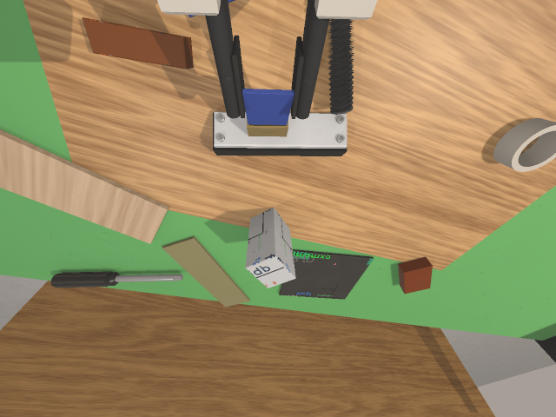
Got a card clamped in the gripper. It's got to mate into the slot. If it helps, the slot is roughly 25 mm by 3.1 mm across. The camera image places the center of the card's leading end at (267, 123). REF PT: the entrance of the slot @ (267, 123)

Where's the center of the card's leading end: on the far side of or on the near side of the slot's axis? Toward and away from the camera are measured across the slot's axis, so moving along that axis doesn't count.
Near side
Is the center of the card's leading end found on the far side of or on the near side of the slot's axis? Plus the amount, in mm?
Near side, 4.5 mm
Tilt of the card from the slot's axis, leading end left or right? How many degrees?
Left, 1.3°
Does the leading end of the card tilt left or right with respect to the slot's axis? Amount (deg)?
Left, 1.3°
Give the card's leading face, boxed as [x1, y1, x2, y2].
[247, 121, 286, 125]
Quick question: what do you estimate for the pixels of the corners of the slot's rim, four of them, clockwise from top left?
(248, 121), (286, 121), (286, 126), (248, 125)
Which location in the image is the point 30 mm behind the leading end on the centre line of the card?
(268, 93)
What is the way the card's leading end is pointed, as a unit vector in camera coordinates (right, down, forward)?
[-0.05, 0.00, 1.00]
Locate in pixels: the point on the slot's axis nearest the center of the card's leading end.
(267, 116)
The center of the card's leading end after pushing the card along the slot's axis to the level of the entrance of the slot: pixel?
(267, 130)
